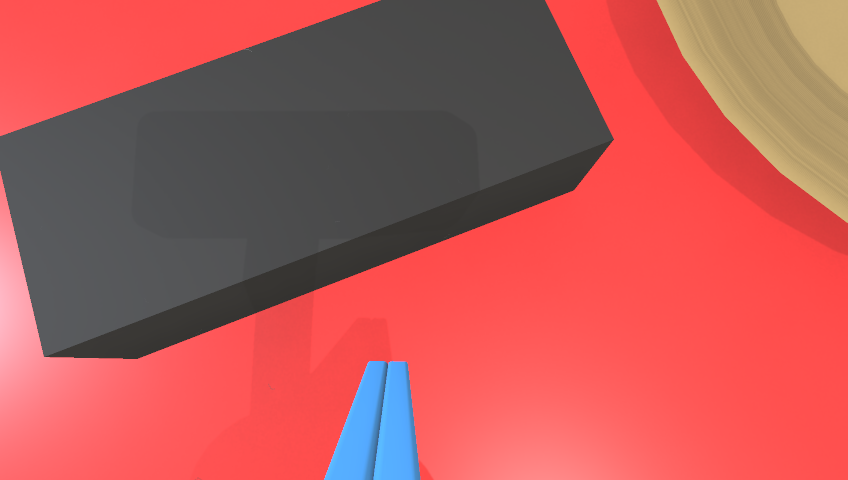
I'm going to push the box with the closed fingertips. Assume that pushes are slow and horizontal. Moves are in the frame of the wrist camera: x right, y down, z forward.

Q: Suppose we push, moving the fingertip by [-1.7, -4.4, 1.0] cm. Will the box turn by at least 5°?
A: No.

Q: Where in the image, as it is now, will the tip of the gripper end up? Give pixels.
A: [317, 179]

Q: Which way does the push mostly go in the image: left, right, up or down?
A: up

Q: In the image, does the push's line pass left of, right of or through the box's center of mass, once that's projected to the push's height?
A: Through it

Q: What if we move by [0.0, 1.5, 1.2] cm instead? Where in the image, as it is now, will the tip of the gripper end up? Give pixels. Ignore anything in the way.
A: [392, 434]

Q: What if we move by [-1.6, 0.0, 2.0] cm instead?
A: [332, 360]
